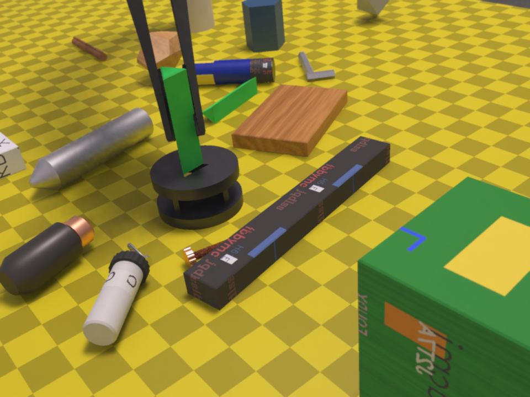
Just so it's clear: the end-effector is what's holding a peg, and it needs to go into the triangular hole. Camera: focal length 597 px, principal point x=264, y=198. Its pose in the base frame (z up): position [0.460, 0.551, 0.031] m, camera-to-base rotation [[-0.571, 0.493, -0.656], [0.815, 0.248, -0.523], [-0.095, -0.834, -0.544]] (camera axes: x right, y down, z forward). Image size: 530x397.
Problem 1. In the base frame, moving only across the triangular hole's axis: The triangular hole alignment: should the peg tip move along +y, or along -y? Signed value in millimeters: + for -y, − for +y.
-1
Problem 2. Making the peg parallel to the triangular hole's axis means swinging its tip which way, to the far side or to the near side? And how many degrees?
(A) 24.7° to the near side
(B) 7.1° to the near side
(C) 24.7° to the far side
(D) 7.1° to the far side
B
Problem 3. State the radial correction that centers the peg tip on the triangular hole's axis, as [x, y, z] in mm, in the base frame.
[-1.2, 0.5, 0.0]
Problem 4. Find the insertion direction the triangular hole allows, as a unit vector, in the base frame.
[0.00, 0.00, -1.00]
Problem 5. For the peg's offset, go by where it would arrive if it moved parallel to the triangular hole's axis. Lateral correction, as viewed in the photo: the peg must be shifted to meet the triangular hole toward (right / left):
Right
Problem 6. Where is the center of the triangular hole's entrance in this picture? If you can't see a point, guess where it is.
x=191, y=167
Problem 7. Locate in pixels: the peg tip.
x=189, y=167
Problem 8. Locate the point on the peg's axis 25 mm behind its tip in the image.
x=182, y=131
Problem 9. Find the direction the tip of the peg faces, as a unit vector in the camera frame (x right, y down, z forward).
[0.08, 0.76, 0.64]
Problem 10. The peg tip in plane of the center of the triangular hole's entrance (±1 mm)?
Yes
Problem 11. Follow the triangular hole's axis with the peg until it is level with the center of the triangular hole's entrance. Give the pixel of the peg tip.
x=189, y=168
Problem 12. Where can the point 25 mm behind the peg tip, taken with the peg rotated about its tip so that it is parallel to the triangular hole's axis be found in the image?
x=181, y=128
